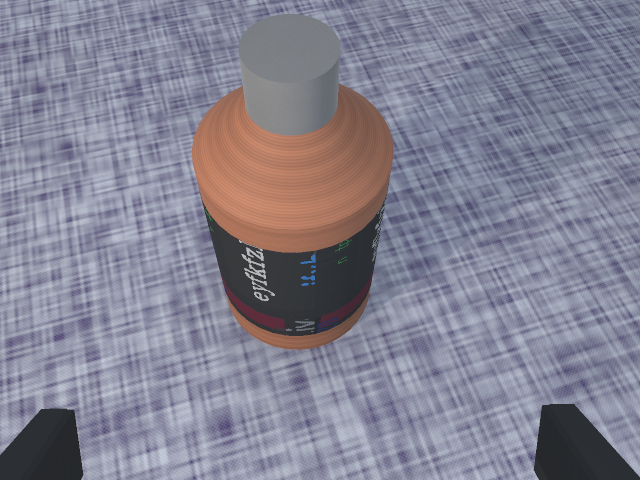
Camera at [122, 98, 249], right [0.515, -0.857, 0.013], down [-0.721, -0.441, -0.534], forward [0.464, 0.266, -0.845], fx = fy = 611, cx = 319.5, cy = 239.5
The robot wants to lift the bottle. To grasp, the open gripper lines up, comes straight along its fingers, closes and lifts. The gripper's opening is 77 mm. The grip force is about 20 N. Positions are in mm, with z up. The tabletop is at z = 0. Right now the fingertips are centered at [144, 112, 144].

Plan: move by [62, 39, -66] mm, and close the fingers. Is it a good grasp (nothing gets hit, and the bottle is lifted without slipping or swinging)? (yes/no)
no

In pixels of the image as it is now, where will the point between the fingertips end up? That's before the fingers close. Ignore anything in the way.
[306, 263]

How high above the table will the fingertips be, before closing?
77 mm

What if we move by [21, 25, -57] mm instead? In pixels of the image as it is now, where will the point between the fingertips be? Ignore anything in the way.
[272, 378]

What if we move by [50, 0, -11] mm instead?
[427, 253]
